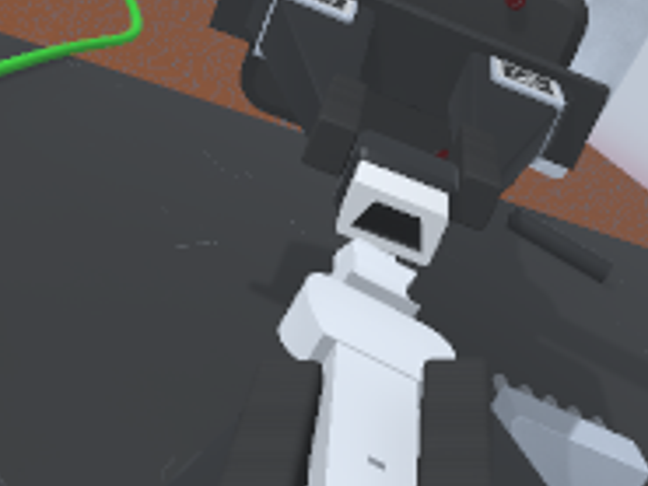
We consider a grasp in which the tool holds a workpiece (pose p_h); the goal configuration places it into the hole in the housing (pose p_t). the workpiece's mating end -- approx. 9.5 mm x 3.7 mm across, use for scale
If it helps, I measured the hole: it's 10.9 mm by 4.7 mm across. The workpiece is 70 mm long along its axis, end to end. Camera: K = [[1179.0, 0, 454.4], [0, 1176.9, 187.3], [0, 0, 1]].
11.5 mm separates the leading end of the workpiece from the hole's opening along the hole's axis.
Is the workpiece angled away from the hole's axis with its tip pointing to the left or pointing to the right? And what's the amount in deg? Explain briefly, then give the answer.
Tip at (370, 256)
50 mm back along its center line: (366, 434)
If it were straight, that would be at (335, 442)
The difference has a component of 29.7 px to the right
At about 9.4 px/mm, that's 29.7 / 9.4 = 3.2 mm
Its rear end leans asin(3.2 / 50) = 4° that way, so its tip points to the left
Final answer: Left, 4 deg
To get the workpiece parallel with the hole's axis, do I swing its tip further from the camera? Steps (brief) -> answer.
Tip at (370, 256)
50 mm back along its center line: (366, 434)
If it were straight, that would be at (335, 442)
The difference has a component of 12.1 px nearer to the camera
At about 8.11 px/mm, that's 12.1 / 8.11 = 1.5 mm
Its rear end leans asin(1.5 / 50) = 2° that way, so its tip points further from the camera
Final answer: No
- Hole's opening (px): (391, 224)
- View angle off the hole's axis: 22 deg
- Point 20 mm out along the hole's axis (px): (383, 277)
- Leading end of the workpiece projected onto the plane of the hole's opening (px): (375, 227)
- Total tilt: 4 deg
